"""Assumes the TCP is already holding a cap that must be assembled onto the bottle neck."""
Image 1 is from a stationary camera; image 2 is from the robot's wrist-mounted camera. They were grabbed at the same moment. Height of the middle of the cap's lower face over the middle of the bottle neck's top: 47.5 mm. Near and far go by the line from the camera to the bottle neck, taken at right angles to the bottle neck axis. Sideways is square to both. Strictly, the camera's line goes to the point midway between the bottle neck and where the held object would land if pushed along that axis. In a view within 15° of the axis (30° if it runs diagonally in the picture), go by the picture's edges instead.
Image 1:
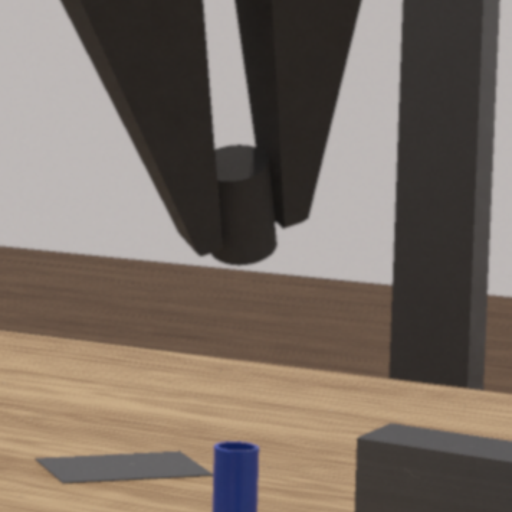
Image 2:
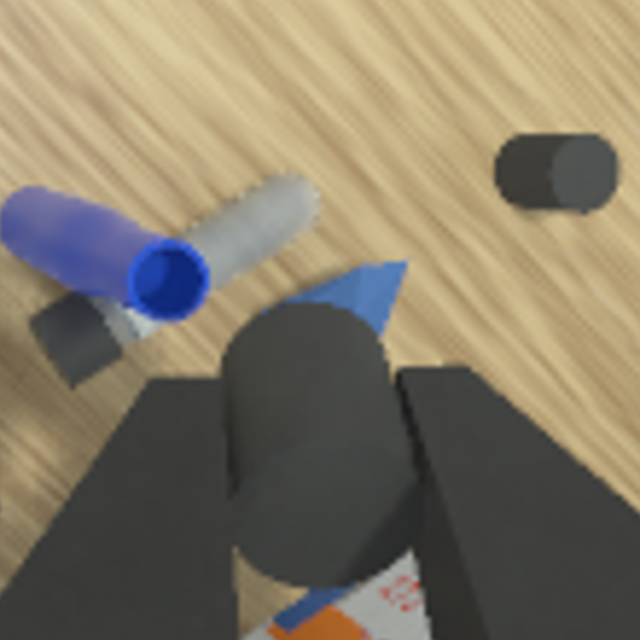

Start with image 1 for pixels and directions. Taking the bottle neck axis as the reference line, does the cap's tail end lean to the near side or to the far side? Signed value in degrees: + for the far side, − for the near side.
-25

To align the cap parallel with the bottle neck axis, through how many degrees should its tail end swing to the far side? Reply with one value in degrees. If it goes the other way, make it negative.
25

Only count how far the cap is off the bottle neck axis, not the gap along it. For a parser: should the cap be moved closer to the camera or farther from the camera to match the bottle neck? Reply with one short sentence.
It should be moved farther from the camera.

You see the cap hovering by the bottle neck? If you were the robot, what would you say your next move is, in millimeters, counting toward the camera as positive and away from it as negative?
-3 mm

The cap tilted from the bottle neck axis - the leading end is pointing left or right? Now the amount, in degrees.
right, 6 deg

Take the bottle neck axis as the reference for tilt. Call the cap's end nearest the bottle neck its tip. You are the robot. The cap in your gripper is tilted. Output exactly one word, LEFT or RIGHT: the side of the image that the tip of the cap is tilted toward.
RIGHT
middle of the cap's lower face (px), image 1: [243, 247]
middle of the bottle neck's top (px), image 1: [236, 446]
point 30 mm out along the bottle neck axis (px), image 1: [239, 320]
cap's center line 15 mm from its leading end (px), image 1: [237, 192]
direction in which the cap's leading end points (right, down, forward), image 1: [0.19, 0.83, 0.53]
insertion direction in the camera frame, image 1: [0.00, 0.99, 0.15]
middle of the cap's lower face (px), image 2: [303, 371]
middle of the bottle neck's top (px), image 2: [168, 281]
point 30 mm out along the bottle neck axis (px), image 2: [248, 314]
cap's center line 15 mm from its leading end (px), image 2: [318, 461]
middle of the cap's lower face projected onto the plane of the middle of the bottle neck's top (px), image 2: [162, 305]
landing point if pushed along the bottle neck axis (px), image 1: [238, 449]
